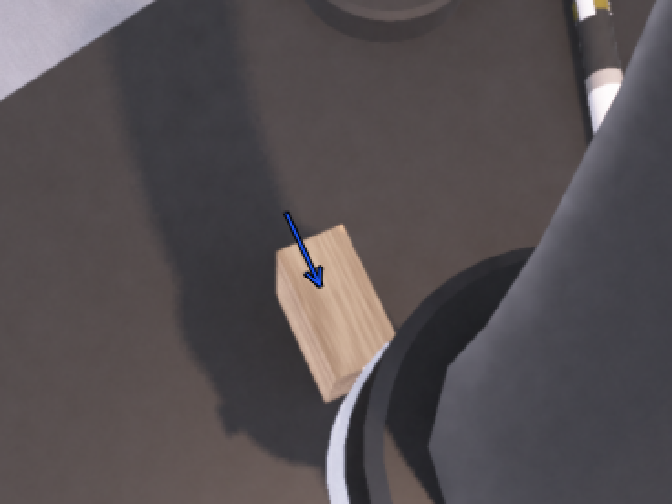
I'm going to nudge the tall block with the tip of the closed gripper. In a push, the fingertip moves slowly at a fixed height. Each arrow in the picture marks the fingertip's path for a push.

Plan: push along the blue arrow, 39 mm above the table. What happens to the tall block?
It slides along with almost no turn.
